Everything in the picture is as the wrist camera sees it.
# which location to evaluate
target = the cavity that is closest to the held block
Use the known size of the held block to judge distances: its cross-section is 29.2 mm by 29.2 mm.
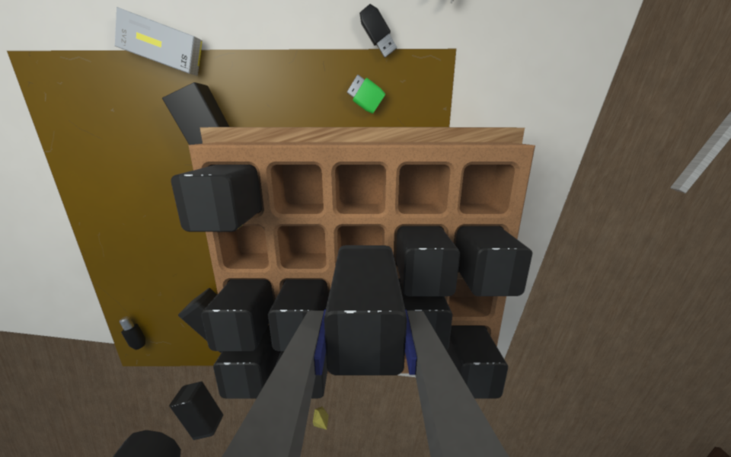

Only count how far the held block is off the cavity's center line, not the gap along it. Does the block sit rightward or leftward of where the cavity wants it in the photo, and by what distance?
Rightward, 3 mm
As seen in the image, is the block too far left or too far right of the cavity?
Too far right
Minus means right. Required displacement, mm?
3 mm
